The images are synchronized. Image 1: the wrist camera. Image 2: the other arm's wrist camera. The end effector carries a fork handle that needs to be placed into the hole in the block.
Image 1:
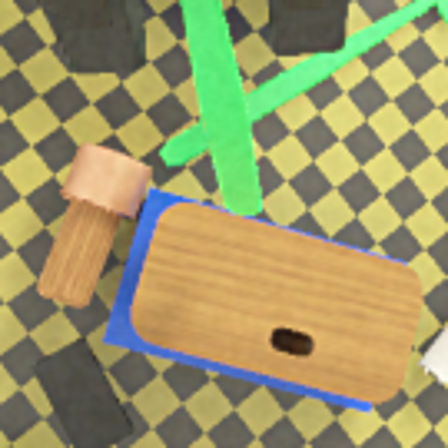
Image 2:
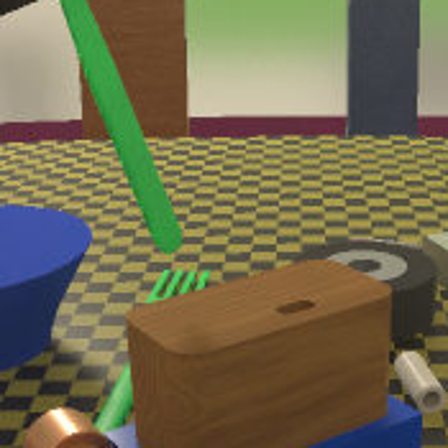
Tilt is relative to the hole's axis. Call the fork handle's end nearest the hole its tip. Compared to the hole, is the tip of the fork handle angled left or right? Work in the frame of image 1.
Right.
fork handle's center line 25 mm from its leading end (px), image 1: (235, 166)
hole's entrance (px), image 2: (295, 307)

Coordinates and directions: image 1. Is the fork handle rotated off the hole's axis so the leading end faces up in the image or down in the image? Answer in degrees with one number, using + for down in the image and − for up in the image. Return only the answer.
15

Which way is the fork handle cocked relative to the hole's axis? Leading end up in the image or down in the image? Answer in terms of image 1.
down
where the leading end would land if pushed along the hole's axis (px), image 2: (176, 295)
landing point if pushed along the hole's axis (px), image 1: (238, 216)
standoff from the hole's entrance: 12.7 mm

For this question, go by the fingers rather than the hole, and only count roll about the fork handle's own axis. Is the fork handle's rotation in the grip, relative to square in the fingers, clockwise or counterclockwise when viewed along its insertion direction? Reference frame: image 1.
Clockwise

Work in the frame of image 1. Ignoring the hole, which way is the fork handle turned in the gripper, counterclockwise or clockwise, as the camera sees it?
It's turned clockwise in the gripper.
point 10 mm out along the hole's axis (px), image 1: (300, 344)
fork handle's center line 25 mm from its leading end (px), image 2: (137, 162)
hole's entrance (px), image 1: (292, 342)

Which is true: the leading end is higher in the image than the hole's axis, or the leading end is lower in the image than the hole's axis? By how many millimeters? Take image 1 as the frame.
29.5 mm higher

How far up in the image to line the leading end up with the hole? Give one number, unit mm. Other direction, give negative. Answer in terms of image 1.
-29.5
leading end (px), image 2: (173, 250)
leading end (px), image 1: (244, 211)
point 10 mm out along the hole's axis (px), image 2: (294, 270)
